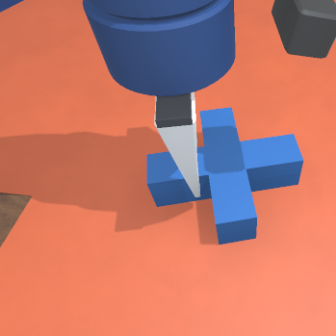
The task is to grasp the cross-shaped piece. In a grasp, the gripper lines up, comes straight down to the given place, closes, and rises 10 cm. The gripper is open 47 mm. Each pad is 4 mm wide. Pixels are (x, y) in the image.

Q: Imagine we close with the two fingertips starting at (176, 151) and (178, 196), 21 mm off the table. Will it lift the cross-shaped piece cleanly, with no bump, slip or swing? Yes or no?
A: Yes
